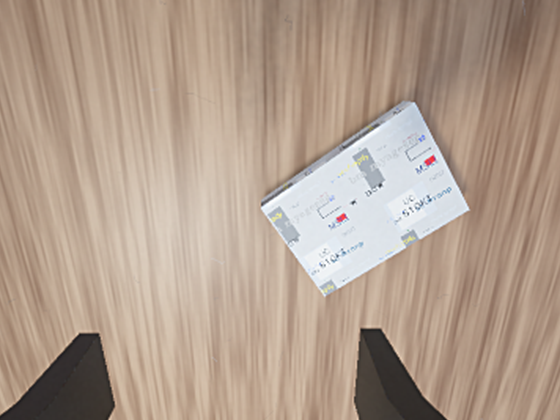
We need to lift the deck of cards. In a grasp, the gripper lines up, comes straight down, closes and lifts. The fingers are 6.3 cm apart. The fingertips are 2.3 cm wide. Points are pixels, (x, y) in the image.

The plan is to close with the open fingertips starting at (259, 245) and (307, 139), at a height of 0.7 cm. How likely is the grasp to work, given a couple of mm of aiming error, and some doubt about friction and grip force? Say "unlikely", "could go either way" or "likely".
unlikely
